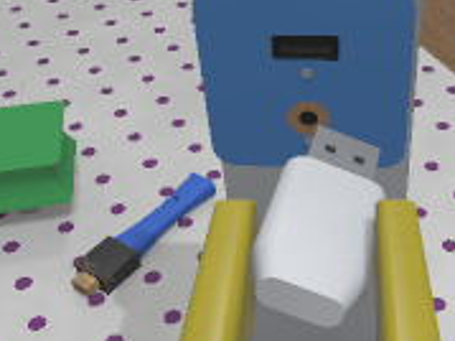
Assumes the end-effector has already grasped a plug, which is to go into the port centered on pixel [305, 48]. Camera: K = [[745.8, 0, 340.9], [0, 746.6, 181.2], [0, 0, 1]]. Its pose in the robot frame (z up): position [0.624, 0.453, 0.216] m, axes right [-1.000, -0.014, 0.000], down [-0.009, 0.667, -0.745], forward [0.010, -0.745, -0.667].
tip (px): (345, 145)
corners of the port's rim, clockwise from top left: (270, 35), (339, 36), (339, 60), (272, 59)
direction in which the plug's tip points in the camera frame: [0.17, -0.60, 0.78]
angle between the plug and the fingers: 11°
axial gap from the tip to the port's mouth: 16.0 mm
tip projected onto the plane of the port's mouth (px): (347, 94)
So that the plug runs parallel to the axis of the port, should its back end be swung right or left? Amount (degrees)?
8° right
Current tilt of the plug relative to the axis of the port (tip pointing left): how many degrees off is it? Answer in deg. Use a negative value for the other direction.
-8
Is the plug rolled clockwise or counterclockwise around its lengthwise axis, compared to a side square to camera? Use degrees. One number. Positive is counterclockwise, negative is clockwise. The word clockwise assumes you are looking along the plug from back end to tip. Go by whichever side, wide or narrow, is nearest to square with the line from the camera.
-6
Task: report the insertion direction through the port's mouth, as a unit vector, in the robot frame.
[-0.02, -1.00, 0.00]
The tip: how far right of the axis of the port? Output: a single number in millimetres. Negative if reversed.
8.7
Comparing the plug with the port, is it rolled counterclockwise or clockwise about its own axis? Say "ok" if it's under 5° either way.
clockwise
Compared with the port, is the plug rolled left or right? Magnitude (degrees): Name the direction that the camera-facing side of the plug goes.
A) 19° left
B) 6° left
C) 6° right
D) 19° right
D
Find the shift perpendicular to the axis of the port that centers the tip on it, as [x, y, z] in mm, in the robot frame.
[7.9, -0.1, 10.3]
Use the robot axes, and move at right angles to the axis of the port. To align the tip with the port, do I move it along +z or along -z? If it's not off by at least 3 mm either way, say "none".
+z
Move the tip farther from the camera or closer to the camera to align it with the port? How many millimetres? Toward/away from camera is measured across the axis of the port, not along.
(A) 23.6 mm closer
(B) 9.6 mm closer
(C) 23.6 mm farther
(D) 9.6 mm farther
B
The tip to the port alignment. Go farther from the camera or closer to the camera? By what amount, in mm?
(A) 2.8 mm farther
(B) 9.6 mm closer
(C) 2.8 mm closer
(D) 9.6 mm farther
B
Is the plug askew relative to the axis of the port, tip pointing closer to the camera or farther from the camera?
farther
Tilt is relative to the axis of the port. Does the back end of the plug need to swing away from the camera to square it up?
Yes
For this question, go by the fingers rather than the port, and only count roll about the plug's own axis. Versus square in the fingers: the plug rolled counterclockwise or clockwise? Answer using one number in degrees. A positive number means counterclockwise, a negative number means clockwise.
-19
